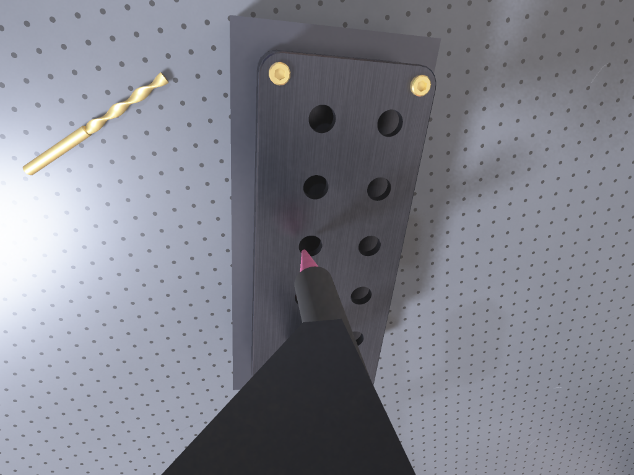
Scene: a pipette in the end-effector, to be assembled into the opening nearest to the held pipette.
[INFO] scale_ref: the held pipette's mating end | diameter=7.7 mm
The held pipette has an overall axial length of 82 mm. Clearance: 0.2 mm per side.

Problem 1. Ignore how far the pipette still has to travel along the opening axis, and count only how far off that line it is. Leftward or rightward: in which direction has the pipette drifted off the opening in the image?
Leftward
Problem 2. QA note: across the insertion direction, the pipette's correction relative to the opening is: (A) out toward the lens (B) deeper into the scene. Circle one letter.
B
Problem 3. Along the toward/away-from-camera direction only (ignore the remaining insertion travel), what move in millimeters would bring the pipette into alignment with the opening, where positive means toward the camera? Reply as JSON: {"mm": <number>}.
{"mm": -2}
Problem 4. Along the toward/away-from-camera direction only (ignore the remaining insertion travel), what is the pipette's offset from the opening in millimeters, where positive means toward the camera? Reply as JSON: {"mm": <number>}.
{"mm": 2}
